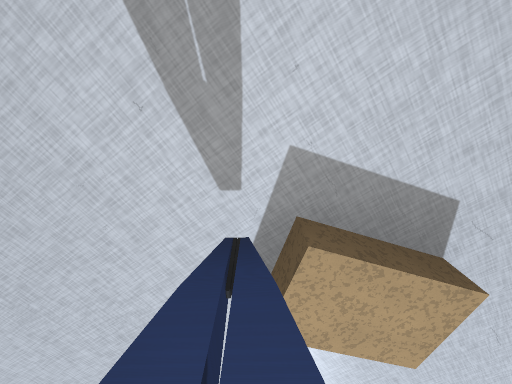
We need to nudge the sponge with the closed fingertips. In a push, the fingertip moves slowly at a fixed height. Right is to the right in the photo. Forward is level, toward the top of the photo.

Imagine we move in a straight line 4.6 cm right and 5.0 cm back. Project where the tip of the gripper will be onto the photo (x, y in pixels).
(317, 311)

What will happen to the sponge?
It slides, and turns counterclockwise by about 20° (seen from above).
